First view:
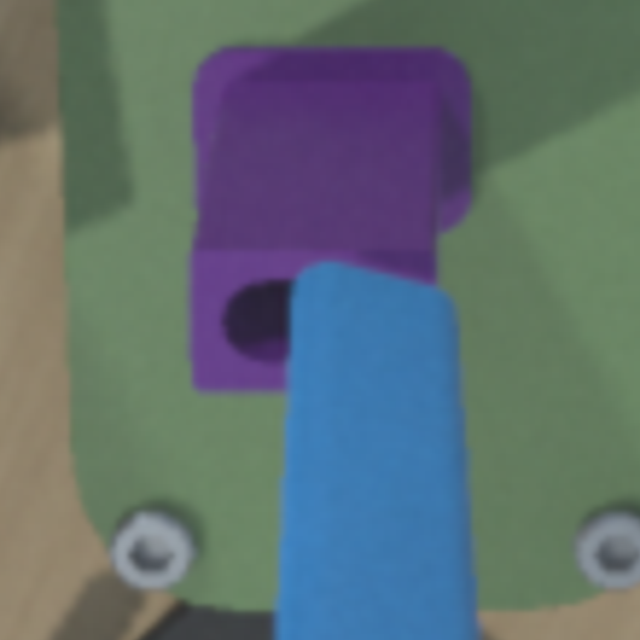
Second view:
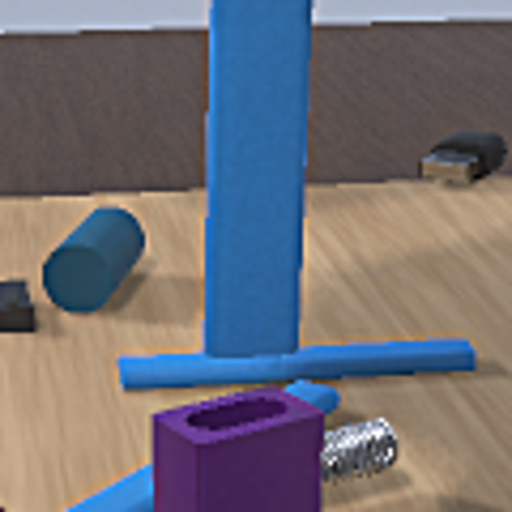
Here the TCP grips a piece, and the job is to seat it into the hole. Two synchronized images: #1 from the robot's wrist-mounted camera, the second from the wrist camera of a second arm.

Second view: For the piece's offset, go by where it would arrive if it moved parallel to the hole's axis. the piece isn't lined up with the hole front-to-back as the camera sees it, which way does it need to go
forward, toward the camera
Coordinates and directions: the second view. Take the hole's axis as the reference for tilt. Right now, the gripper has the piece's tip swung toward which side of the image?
Left
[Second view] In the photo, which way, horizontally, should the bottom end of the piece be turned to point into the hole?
Right
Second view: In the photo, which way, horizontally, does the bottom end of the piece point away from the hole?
Left
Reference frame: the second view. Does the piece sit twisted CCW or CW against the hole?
It sits twisted 16° CW.
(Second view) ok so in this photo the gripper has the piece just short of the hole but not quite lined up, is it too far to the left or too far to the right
too far to the right
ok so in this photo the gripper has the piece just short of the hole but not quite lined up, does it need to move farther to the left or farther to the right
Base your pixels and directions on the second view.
farther to the left
